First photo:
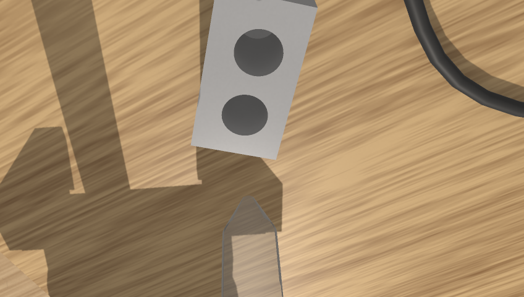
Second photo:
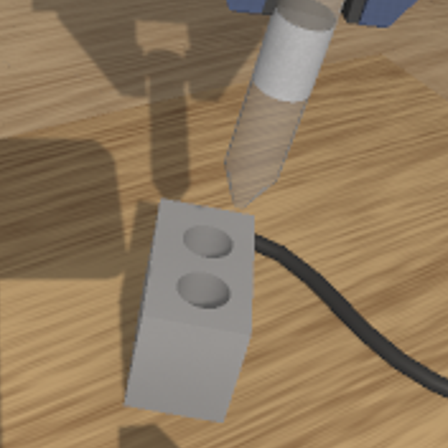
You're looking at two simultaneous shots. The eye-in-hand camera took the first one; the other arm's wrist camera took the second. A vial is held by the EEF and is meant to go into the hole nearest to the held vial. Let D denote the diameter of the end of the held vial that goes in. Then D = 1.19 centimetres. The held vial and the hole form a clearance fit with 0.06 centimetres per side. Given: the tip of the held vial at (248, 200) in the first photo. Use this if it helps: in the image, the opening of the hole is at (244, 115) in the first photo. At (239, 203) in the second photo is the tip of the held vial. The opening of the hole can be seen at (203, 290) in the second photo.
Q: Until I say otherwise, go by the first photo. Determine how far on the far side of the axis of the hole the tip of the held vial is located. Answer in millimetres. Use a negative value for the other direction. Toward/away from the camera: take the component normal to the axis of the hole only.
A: +5.8

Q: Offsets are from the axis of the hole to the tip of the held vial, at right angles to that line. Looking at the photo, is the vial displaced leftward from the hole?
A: No

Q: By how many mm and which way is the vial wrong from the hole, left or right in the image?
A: 1.3 mm right

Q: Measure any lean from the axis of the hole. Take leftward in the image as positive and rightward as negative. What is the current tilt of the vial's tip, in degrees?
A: 2°

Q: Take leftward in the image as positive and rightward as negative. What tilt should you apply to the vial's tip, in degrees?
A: -2°

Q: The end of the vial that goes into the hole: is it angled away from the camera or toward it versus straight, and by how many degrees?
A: Toward the camera, 7°

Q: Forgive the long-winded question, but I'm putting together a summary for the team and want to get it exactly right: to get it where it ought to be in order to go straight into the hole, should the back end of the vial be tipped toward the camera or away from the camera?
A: Toward

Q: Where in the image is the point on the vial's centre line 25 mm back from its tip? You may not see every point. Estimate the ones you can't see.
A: (252, 290)

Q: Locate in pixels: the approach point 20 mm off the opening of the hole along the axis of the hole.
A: (243, 153)

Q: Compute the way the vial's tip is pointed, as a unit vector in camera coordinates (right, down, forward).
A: [-0.05, -0.62, 0.78]

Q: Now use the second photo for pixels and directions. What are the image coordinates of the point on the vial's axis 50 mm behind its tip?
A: (306, 12)

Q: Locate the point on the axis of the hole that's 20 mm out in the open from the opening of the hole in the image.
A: (219, 225)

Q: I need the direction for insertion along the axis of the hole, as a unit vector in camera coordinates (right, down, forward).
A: [-0.11, 0.74, 0.66]

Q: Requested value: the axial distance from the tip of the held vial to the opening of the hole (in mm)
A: 30.9 mm

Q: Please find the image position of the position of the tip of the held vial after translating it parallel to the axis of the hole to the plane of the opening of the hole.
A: (212, 307)

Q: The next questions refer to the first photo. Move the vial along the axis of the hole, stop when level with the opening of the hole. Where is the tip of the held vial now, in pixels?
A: (249, 133)
